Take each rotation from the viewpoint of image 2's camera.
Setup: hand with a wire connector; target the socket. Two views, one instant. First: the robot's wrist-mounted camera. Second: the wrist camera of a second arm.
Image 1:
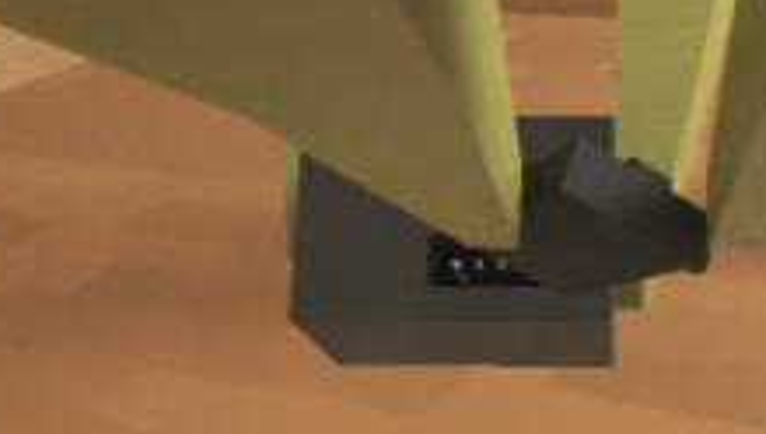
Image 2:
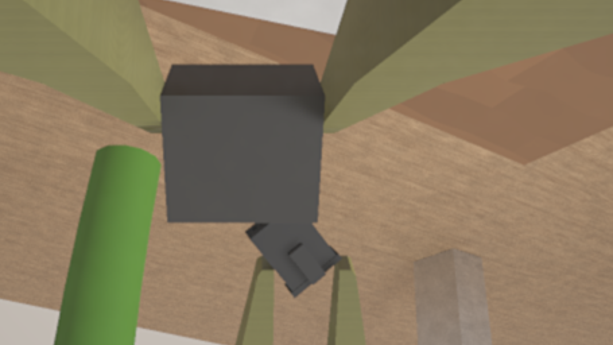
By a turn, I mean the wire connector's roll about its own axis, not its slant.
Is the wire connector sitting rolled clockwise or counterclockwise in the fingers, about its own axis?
counterclockwise
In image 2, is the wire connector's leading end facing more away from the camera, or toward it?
toward
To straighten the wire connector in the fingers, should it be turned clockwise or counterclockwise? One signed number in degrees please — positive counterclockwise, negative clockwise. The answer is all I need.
-20
